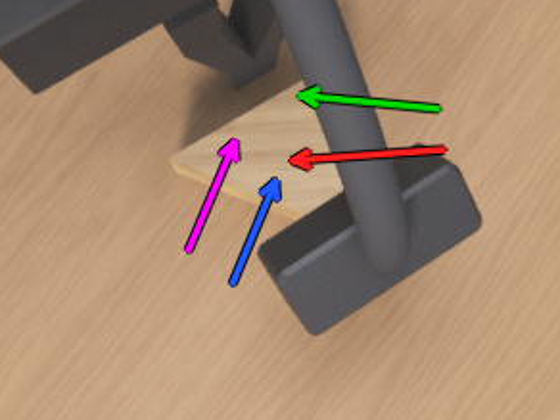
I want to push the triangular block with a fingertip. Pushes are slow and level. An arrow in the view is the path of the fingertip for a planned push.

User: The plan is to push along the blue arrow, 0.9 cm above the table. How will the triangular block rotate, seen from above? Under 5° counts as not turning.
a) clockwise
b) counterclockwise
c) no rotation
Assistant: c

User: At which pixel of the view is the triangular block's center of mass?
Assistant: (284, 157)

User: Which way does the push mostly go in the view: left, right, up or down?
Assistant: up
